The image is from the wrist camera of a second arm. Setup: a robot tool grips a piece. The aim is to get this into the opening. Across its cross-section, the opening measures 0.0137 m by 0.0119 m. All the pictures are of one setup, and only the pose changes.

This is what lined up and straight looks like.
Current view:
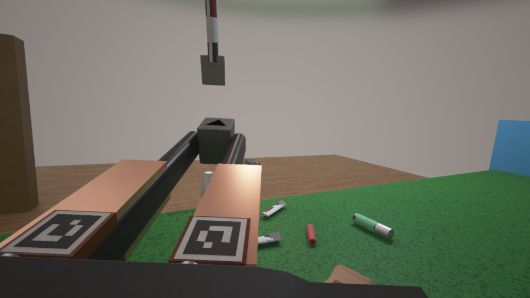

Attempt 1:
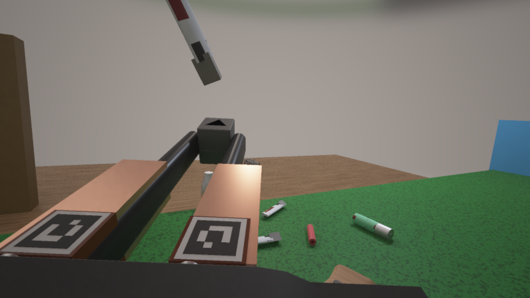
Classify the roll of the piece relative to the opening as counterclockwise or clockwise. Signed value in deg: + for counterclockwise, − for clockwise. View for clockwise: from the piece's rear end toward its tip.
-22
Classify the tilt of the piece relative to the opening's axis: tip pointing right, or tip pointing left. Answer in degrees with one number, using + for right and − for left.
24
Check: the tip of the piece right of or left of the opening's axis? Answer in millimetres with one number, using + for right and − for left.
0.5
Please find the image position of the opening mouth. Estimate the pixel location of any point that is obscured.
(216, 123)

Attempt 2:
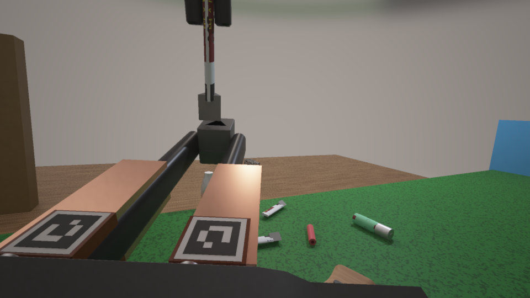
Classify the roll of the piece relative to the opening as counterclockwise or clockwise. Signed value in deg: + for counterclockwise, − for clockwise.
6
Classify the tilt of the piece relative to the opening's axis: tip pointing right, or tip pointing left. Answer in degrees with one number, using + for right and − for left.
-2
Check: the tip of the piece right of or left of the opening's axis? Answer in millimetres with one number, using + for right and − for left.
-3.7
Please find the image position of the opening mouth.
(216, 123)

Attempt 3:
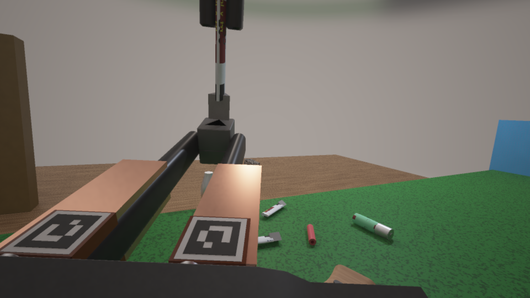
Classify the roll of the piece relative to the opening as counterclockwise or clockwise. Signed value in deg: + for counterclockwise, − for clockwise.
0
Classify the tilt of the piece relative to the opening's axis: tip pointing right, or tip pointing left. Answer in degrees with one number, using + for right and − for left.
-3
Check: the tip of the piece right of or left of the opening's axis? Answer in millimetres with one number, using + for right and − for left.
2.1
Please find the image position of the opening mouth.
(216, 123)

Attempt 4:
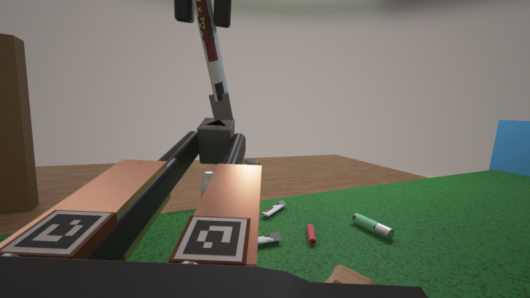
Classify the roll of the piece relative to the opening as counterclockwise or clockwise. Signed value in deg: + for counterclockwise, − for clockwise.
-17
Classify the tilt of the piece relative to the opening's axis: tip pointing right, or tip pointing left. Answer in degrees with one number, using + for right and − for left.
10
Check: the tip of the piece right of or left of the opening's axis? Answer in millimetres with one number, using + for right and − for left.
6.1
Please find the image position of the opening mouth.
(216, 123)

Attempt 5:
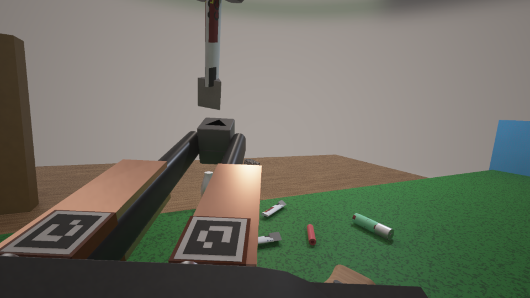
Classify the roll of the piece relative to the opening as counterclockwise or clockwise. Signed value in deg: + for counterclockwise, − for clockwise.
-9
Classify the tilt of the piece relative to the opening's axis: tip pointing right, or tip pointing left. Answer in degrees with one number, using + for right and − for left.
-4
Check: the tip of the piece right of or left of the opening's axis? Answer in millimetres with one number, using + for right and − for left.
-2.7
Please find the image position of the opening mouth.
(216, 123)

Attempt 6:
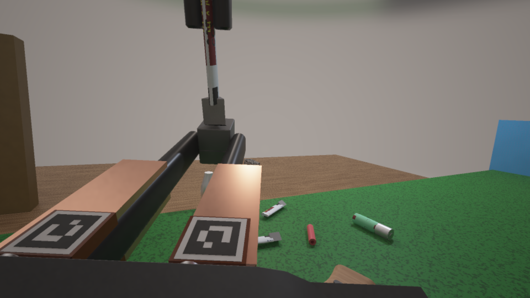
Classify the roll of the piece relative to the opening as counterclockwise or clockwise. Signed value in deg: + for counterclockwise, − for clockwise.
0
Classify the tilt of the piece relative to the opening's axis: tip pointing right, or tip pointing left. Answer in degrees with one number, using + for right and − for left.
1
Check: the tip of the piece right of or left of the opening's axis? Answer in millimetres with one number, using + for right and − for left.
-0.5
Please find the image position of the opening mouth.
(216, 123)
